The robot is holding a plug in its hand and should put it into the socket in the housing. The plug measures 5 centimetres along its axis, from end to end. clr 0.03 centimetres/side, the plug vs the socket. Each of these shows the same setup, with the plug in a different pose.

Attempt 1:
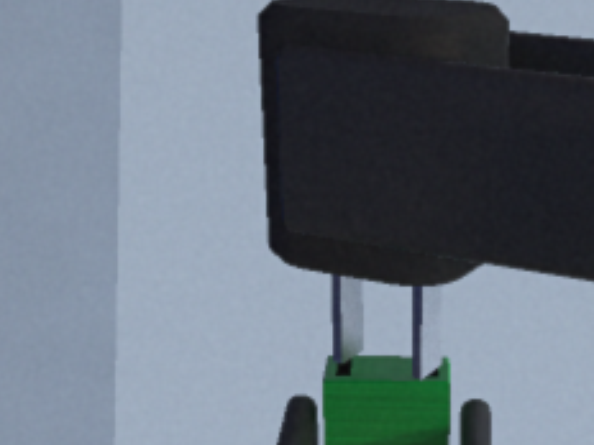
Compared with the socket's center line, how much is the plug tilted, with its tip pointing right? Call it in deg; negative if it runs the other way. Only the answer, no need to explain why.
0
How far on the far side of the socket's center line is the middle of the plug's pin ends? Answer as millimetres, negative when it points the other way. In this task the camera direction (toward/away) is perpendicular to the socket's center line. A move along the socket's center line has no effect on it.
-3
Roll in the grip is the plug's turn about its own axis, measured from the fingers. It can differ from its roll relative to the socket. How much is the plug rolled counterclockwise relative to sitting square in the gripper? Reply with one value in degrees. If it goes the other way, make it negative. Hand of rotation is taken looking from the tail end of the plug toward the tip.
0
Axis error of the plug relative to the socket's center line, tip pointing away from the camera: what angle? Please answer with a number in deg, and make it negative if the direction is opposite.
0
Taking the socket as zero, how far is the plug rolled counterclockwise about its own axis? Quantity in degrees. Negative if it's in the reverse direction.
-26

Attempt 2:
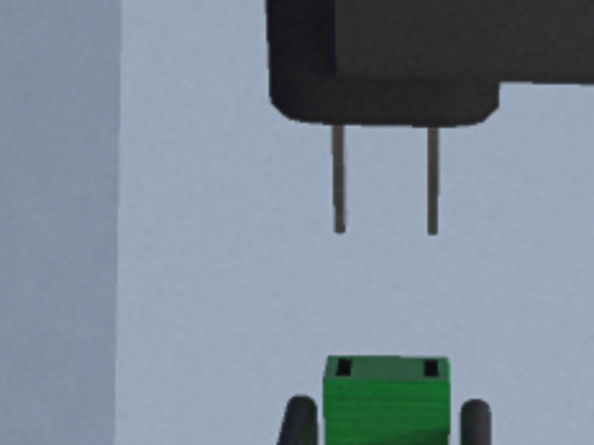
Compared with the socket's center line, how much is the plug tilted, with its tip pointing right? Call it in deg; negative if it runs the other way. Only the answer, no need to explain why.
0
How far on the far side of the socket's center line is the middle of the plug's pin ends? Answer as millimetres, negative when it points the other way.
0
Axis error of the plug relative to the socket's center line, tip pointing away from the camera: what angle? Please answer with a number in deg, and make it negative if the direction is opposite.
0
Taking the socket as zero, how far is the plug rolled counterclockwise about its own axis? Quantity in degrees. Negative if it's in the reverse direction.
0

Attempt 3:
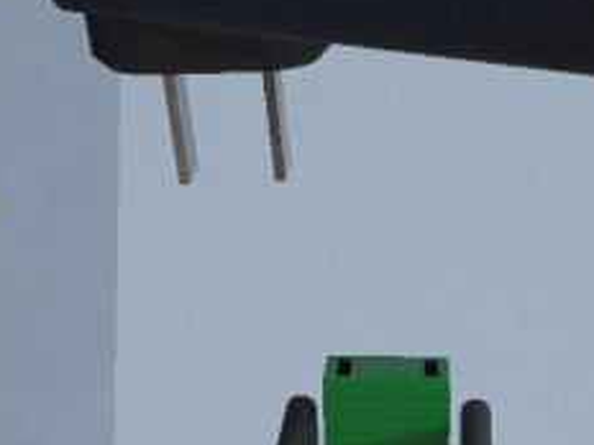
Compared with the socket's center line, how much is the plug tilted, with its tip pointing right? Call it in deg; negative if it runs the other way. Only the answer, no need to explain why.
4
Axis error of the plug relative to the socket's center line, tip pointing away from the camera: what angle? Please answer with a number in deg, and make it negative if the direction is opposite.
4
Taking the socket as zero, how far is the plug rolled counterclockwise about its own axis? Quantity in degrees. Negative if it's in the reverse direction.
-1

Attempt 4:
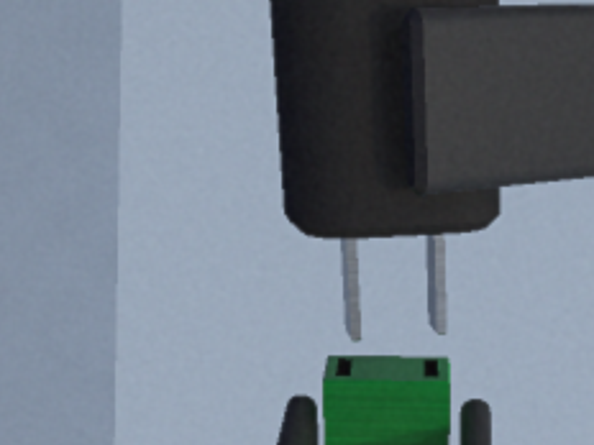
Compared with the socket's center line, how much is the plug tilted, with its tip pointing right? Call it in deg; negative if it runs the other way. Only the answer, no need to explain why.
2
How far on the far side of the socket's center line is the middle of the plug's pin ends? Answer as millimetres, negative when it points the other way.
5
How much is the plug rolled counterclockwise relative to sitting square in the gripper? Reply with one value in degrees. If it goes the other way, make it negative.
-20
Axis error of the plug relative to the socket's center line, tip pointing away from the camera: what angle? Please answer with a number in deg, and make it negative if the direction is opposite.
-6
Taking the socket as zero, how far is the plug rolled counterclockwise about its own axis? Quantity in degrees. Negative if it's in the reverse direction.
12

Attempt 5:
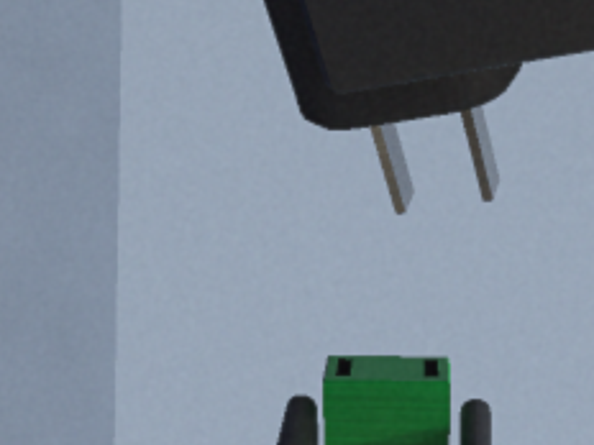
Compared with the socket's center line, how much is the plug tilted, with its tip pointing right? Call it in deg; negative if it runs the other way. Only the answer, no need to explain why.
15
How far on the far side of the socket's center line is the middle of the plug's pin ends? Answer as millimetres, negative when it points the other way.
3
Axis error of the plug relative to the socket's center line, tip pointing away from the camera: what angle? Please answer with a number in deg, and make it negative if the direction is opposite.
10
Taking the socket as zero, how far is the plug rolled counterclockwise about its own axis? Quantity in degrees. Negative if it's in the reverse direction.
-12

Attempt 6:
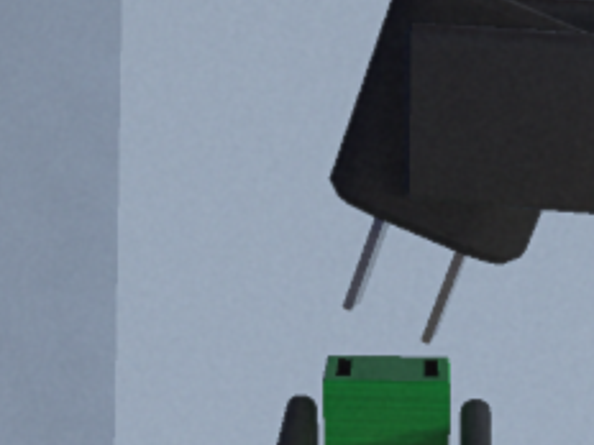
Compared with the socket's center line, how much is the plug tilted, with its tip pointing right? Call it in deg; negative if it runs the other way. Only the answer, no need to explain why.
-20
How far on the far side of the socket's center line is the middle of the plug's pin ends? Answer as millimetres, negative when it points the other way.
9
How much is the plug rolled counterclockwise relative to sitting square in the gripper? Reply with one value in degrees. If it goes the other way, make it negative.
-2
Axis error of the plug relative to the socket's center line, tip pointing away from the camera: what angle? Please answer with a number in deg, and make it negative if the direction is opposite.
-3
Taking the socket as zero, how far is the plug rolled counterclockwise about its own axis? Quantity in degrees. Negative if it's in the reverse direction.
-11

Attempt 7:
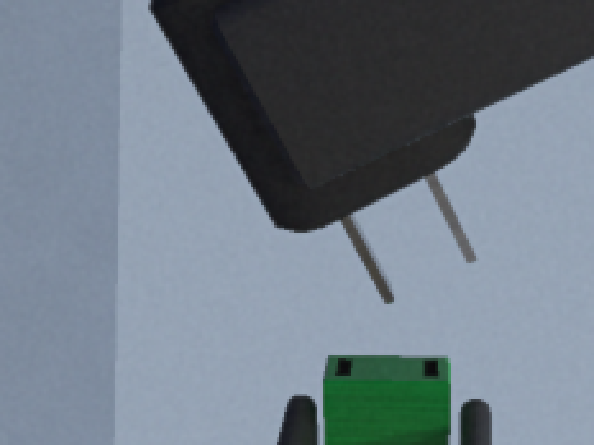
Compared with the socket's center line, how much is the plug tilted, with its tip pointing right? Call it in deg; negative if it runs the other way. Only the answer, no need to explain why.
26
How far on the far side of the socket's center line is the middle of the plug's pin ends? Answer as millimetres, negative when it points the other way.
-2
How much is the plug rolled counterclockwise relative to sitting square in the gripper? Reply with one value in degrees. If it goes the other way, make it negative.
6
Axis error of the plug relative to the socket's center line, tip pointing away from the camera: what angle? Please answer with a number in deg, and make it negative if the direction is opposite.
6
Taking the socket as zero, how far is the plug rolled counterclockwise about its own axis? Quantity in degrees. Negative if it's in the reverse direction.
6

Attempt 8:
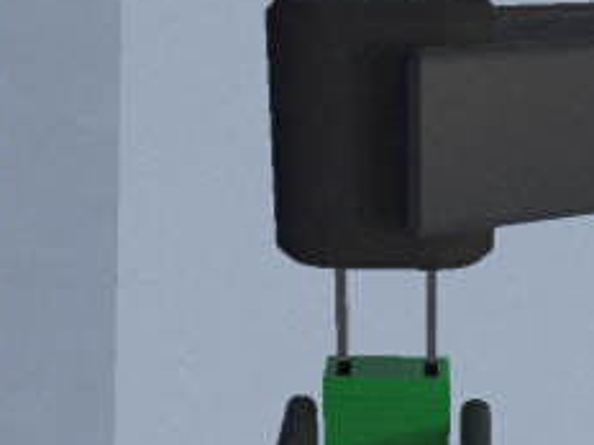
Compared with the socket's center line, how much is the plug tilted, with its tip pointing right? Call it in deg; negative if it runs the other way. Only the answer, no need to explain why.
0
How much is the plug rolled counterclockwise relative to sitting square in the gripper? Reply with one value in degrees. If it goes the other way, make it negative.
-29
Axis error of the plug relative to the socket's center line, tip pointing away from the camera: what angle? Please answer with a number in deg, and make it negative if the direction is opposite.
0
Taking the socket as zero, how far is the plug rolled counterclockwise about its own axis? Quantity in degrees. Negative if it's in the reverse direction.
0
